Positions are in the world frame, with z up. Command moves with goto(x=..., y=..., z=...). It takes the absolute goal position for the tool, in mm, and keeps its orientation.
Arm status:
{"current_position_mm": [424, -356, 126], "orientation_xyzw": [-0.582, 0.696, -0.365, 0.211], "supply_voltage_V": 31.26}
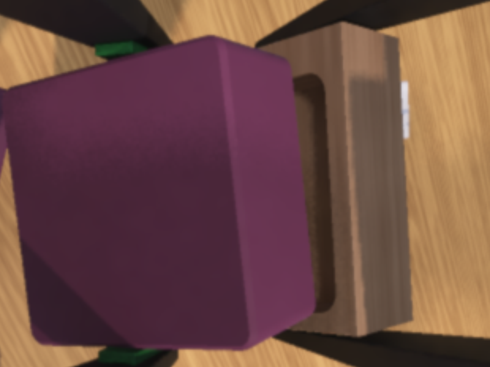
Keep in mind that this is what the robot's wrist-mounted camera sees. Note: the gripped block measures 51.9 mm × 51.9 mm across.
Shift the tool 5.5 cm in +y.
goto(x=424, y=-301, z=126)

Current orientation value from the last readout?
[-0.582, 0.696, -0.365, 0.211]
